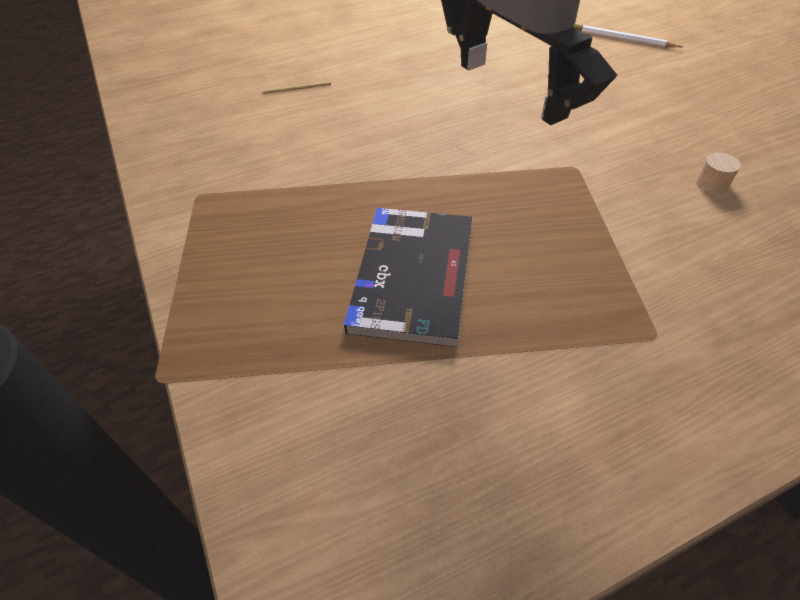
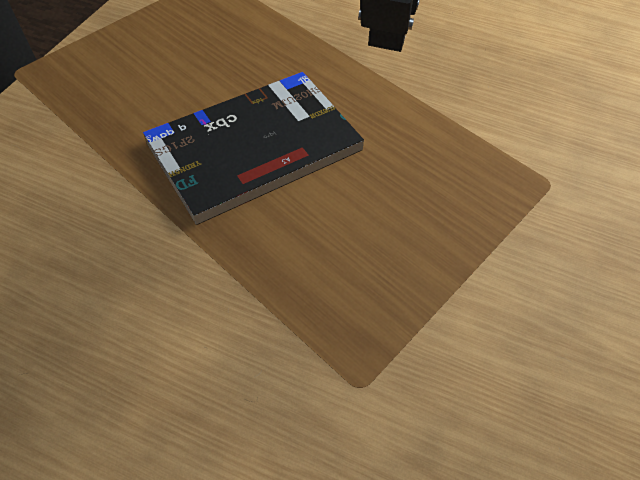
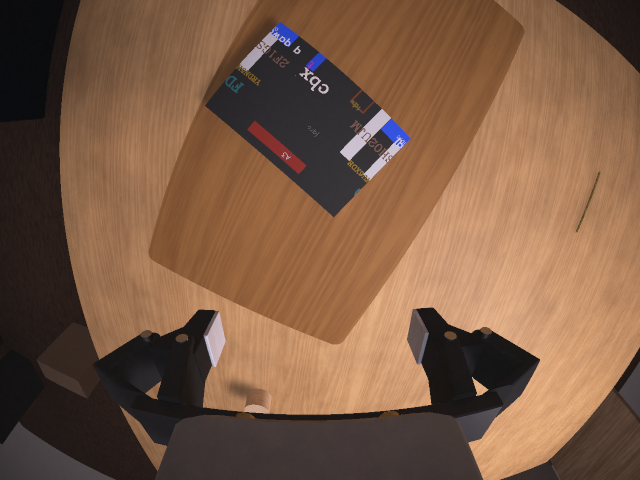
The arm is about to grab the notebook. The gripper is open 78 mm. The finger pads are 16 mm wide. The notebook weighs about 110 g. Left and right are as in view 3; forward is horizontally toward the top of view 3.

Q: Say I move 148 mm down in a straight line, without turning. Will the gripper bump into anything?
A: Yes.
